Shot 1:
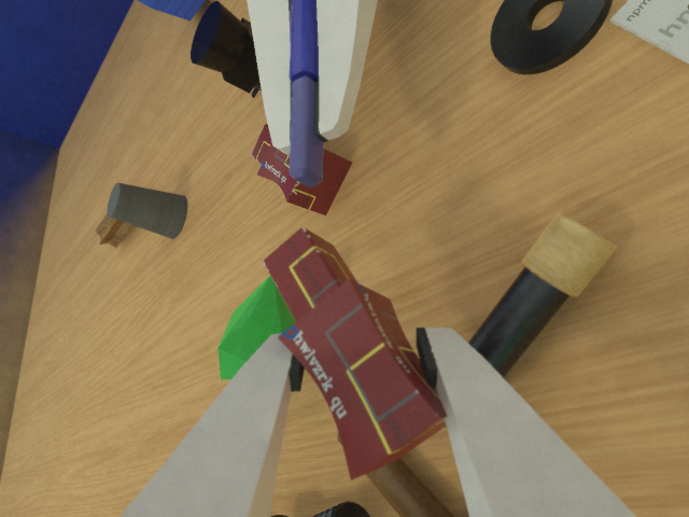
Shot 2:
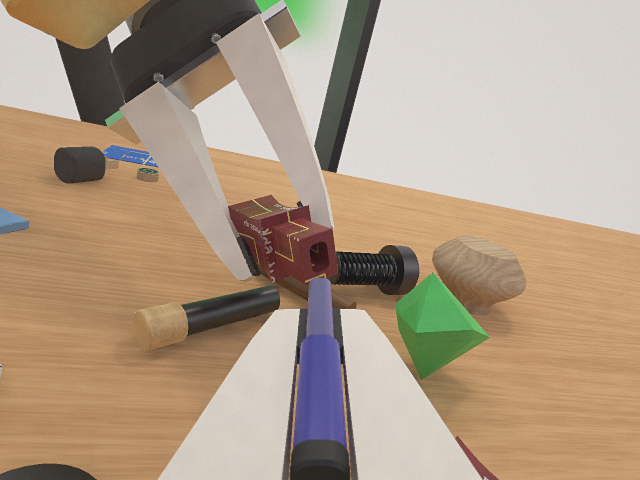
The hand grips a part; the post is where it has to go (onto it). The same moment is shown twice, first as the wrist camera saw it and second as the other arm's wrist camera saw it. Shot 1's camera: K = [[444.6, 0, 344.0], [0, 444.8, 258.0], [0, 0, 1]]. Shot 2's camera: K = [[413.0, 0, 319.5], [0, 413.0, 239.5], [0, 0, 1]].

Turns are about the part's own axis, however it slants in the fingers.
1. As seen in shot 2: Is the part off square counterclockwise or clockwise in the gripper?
clockwise

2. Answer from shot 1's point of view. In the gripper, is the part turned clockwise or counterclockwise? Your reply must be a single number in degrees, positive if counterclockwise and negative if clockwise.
26

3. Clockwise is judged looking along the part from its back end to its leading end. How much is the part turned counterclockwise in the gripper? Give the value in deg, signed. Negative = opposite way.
26
